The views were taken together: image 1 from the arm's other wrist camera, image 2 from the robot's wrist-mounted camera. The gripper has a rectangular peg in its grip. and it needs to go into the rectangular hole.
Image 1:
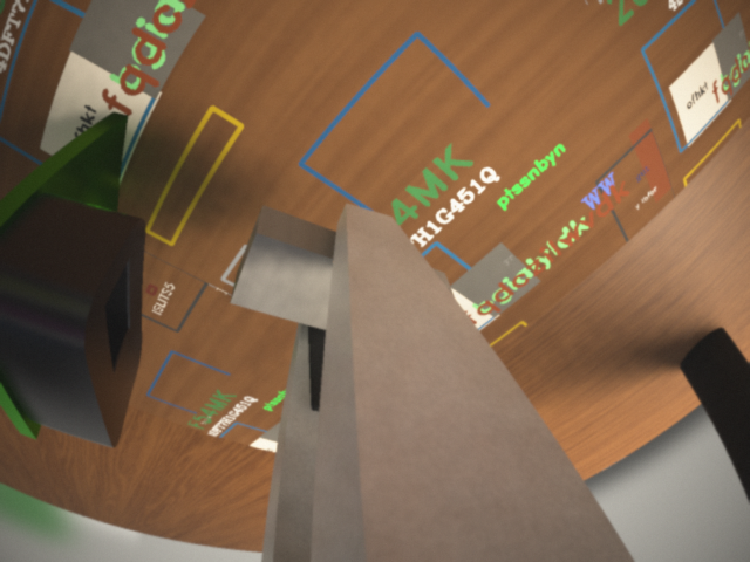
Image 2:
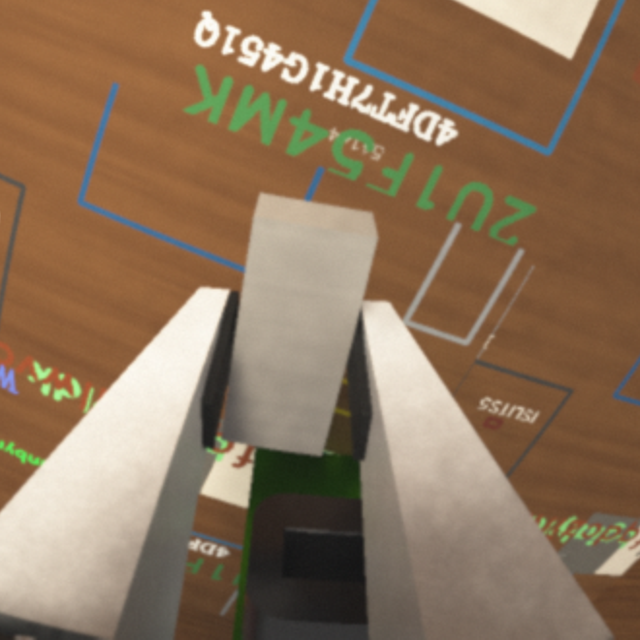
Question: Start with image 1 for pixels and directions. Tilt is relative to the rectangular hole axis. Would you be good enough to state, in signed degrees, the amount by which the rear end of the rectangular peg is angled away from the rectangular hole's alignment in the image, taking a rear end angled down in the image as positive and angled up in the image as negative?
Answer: +2°
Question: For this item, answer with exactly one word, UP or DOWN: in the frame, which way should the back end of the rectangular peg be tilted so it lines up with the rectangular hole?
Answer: UP
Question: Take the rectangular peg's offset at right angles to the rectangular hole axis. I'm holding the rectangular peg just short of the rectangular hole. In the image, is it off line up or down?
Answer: up
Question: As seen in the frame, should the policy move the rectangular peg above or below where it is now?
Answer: Below
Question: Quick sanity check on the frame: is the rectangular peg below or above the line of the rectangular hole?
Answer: Above
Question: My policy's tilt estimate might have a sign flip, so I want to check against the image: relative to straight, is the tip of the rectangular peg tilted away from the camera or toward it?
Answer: The tip is tilted toward the camera.
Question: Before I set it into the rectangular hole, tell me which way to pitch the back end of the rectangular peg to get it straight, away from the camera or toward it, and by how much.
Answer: Toward the camera by 2°
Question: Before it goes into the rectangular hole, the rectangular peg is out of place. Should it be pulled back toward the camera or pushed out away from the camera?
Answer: Pushed out
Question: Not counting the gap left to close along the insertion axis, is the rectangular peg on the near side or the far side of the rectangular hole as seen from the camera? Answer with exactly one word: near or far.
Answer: near
